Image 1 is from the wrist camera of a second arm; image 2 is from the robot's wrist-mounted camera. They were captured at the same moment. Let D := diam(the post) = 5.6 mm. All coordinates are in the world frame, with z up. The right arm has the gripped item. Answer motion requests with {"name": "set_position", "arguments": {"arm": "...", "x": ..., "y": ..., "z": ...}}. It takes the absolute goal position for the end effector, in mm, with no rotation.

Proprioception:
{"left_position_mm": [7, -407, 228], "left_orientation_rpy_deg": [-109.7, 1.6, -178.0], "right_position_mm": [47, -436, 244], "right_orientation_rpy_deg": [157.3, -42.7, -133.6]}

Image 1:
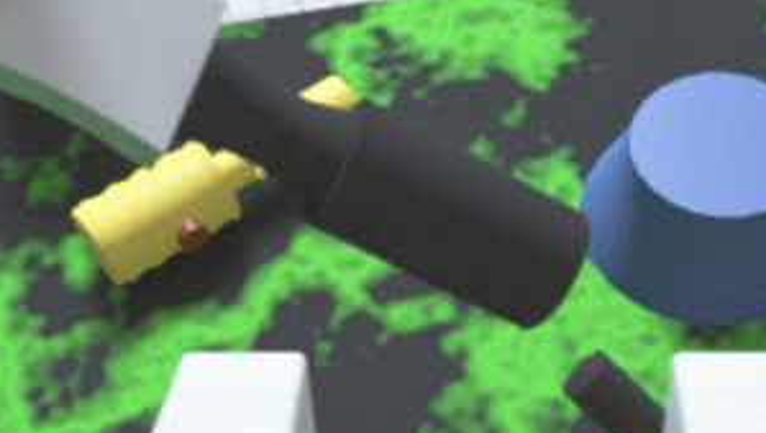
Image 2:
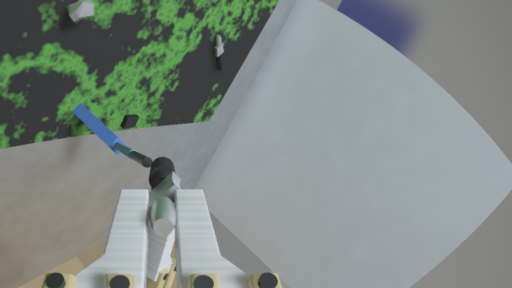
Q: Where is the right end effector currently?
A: [47, -436, 244]
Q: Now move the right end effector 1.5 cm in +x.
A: {"name": "set_position", "arguments": {"arm": "right", "x": 62, "y": -436, "z": 244}}
